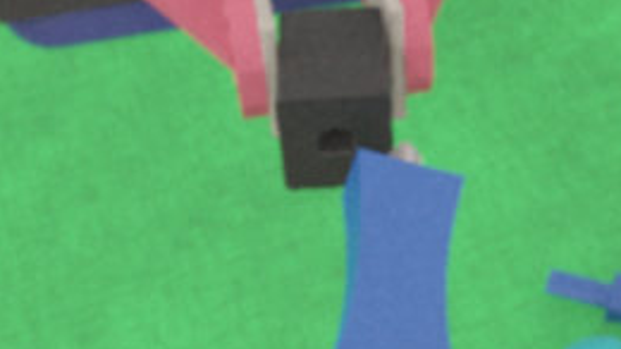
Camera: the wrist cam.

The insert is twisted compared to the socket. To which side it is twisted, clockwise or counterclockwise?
Clockwise

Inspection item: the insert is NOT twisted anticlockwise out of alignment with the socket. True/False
True

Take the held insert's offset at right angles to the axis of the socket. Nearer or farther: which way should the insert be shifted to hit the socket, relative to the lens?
Nearer

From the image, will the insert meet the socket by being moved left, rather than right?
Yes

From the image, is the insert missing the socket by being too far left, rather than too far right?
No

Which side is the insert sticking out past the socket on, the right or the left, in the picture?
right

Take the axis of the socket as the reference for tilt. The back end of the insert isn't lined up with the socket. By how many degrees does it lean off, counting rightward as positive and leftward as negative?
-6.8°

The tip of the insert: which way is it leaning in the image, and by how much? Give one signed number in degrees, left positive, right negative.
-6.8°
